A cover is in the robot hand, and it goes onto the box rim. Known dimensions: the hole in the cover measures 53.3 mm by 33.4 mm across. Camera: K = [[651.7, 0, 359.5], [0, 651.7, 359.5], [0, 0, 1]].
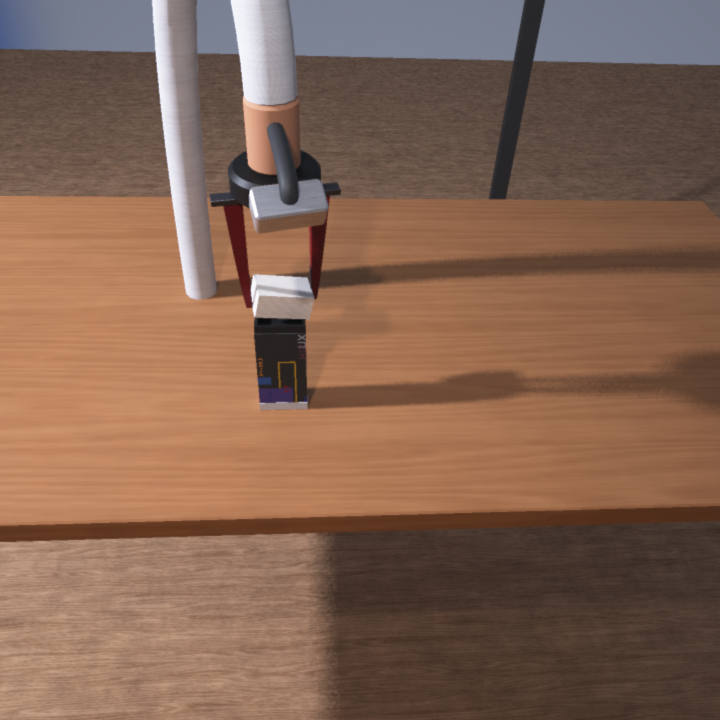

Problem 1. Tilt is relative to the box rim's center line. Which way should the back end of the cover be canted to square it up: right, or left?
It should be canted left.
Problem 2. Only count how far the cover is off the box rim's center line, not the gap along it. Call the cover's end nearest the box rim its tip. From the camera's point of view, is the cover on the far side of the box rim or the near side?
The far side
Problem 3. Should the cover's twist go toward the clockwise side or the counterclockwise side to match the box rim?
clockwise
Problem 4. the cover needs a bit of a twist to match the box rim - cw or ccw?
cw
